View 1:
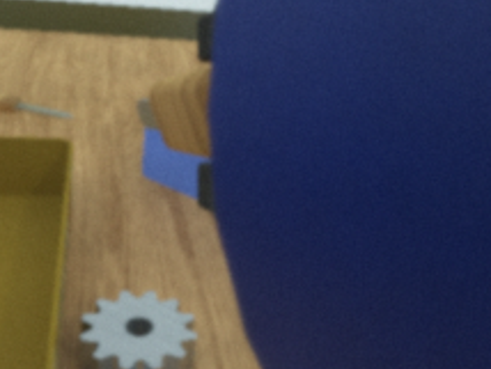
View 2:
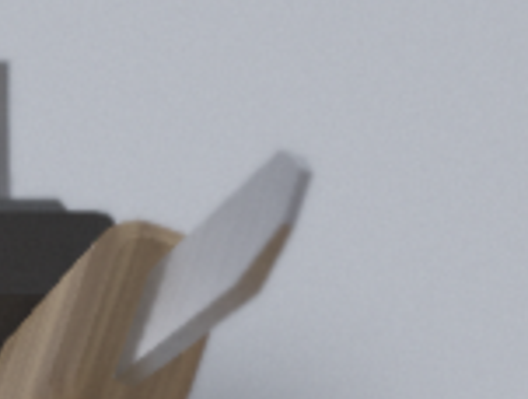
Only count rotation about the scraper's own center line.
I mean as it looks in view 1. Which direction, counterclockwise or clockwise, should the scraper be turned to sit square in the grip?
clockwise
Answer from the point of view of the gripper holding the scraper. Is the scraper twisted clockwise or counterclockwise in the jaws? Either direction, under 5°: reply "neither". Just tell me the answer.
counterclockwise
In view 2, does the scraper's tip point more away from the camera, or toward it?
toward
